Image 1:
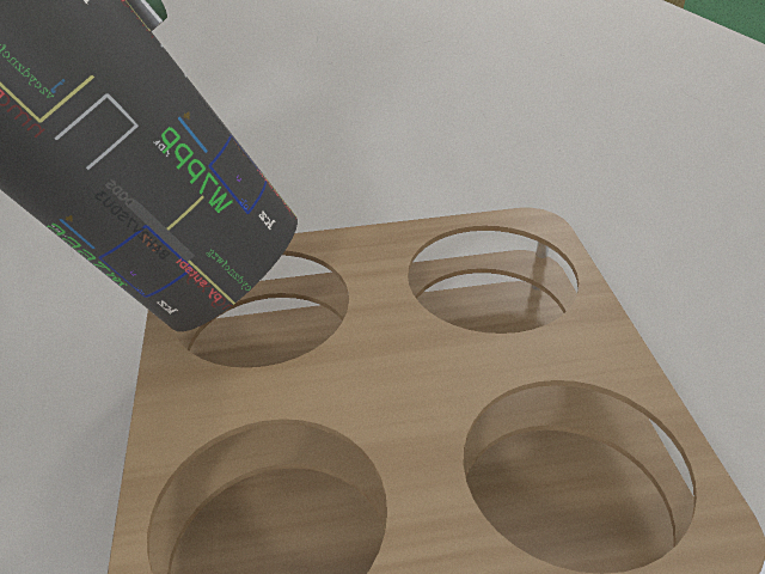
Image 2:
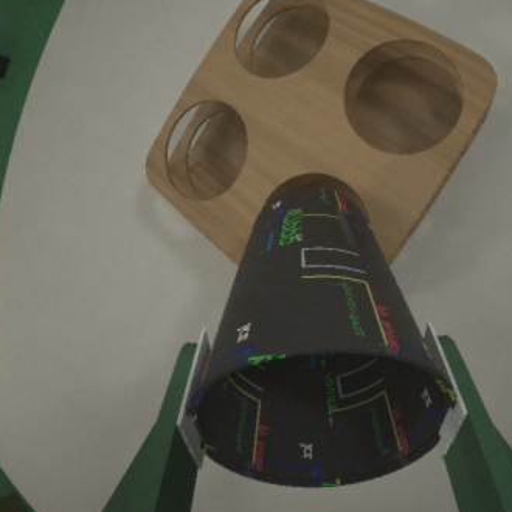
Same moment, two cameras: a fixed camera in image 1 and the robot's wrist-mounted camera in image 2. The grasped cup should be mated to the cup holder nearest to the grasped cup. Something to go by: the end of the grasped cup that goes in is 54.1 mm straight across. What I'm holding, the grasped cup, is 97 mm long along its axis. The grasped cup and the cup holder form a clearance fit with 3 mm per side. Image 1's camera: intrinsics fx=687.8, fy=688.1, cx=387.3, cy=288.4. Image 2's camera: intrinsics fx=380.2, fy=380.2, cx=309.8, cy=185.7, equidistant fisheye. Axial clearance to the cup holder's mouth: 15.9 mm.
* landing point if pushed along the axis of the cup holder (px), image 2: (321, 241)
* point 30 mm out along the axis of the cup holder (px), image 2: (287, 234)
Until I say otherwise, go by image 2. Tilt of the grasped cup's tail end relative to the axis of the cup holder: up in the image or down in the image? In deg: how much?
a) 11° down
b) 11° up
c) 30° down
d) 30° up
c
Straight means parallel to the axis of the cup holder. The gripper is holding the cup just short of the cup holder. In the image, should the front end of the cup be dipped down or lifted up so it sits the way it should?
down
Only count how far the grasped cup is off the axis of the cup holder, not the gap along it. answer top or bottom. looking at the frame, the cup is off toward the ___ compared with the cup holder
bottom
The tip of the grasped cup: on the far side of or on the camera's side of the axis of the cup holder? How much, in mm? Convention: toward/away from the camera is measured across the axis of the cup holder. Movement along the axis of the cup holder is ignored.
5.1 mm to the camera's side
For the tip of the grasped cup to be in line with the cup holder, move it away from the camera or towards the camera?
away
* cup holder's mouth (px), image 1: (261, 303)
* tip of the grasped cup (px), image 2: (310, 243)
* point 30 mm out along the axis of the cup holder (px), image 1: (247, 231)
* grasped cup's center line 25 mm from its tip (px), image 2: (312, 275)
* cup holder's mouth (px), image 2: (311, 233)
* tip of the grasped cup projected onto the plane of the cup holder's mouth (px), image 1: (241, 305)
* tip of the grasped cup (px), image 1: (233, 269)
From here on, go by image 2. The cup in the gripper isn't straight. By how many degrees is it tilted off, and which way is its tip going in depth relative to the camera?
19°, tip away from the camera
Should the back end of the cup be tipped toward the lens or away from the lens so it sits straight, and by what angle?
Away from the lens, 19°
